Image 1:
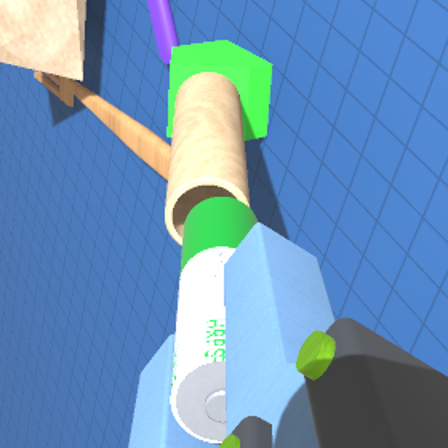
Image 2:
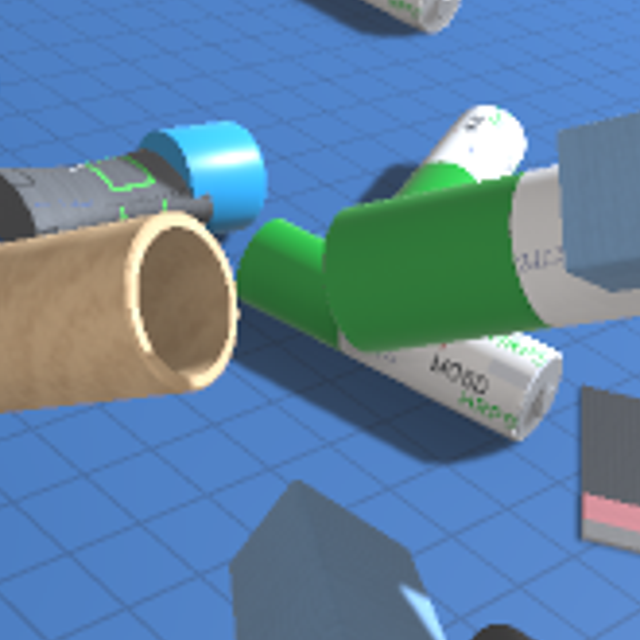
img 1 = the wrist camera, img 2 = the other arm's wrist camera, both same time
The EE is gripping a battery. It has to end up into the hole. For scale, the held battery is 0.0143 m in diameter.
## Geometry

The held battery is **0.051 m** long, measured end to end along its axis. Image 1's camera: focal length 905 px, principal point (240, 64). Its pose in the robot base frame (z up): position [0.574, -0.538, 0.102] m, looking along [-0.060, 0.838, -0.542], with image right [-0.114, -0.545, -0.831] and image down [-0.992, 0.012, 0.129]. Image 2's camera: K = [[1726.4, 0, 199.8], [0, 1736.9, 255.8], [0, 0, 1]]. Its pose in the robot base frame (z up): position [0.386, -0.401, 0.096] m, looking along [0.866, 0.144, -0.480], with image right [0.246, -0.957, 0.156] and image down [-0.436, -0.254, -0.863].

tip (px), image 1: (221, 229)
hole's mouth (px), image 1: (207, 216)
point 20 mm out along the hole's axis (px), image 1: (207, 268)
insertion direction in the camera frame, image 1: [-0.03, -0.33, 0.94]
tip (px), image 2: (359, 280)
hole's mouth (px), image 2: (185, 301)
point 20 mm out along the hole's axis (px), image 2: (354, 275)
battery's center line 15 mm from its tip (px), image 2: (499, 256)
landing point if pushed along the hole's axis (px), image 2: (225, 300)
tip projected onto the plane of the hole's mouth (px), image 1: (220, 190)
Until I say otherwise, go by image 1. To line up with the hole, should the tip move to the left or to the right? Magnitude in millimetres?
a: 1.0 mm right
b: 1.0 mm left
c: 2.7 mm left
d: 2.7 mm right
c
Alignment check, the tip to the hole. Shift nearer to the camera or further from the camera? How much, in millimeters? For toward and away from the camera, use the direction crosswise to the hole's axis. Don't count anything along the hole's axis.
further, 6.1 mm
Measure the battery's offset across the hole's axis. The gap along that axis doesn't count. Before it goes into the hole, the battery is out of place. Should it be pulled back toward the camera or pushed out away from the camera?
Pushed out
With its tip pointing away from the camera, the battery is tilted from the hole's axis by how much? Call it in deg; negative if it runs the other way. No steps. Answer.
2
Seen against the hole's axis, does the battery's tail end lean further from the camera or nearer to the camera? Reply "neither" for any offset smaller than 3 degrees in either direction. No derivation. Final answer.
neither
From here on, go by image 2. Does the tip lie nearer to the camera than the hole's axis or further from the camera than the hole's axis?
further
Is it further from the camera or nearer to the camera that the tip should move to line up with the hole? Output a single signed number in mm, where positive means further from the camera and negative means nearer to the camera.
-6.7
